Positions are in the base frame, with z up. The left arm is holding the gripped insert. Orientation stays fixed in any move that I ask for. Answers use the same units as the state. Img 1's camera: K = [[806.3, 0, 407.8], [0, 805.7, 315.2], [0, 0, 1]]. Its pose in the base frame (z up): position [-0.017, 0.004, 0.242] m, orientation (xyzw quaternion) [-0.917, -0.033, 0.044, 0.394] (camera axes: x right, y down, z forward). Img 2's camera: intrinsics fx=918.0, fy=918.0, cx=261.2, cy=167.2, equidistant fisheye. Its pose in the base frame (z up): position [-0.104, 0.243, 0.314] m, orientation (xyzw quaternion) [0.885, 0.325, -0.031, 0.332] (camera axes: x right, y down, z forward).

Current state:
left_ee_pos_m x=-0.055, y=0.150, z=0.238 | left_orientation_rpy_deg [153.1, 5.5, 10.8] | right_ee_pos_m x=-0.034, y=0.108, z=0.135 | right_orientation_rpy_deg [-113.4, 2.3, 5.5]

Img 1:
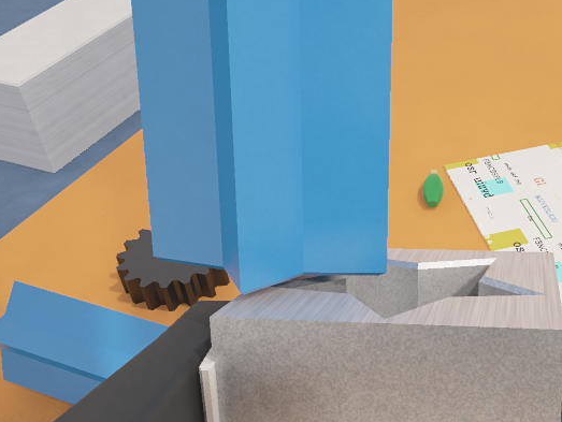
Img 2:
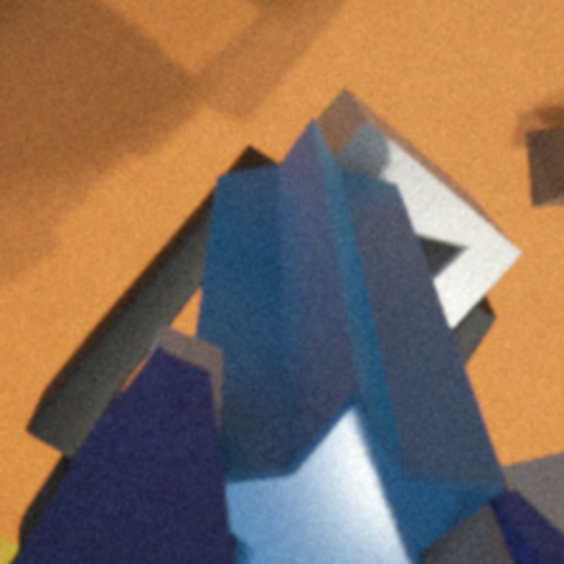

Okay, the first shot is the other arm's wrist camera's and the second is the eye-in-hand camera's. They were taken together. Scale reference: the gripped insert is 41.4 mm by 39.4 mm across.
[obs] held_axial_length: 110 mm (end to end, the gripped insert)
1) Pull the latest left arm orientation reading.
[153.1, 5.5, 10.8]
